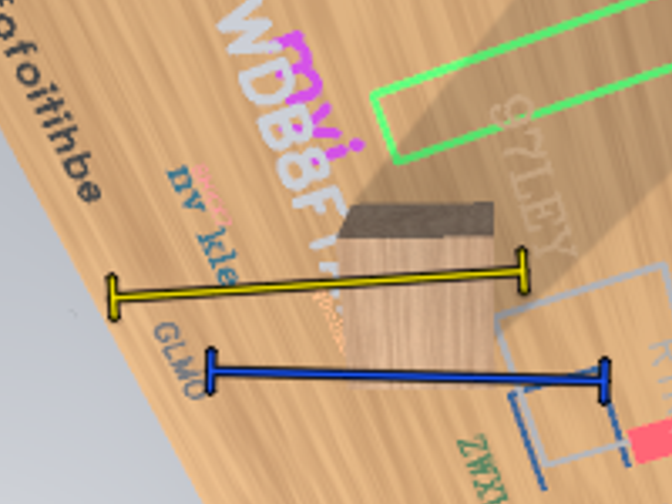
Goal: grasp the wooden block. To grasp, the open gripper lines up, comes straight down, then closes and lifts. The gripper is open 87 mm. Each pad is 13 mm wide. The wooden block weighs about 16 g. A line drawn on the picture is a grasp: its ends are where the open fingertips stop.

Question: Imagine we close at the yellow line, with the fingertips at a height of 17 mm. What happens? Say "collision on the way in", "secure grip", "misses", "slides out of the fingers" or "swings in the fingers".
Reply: secure grip
